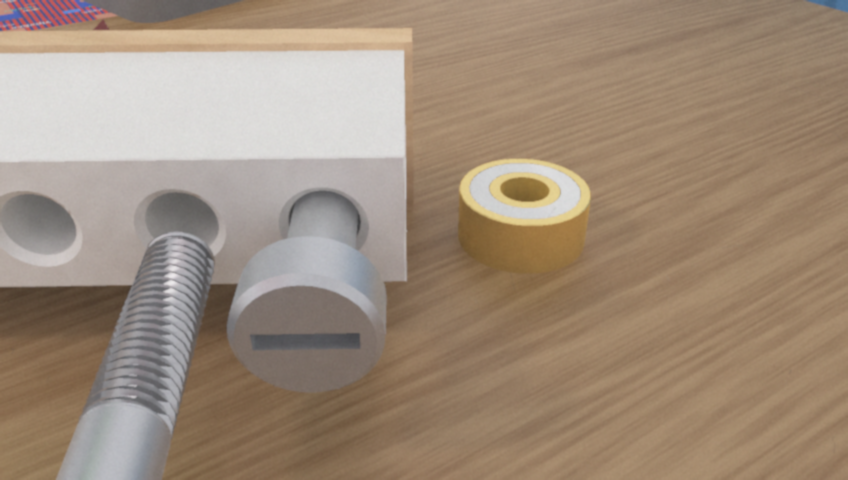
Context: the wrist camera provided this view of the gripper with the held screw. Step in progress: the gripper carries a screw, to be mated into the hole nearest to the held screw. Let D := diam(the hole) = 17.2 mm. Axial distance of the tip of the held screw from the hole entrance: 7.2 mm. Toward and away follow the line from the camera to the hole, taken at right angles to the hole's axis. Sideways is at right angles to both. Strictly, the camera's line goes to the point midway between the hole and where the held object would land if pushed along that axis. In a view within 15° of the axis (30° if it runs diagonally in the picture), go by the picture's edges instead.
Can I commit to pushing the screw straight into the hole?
Not yet. Tilt the screw's back end 3° left and 2° away from the camera, pivoting on its leading end. Shift the screw 3 mm left and 3 mm toward the camera. Then slide it straight in.
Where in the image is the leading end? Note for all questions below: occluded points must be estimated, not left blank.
(180, 258)
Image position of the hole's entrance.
(180, 228)
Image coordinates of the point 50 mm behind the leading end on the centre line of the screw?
(128, 422)
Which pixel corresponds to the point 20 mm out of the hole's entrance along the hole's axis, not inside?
(157, 279)
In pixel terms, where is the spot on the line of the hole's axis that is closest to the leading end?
(172, 245)
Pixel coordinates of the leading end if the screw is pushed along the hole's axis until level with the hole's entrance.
(188, 241)
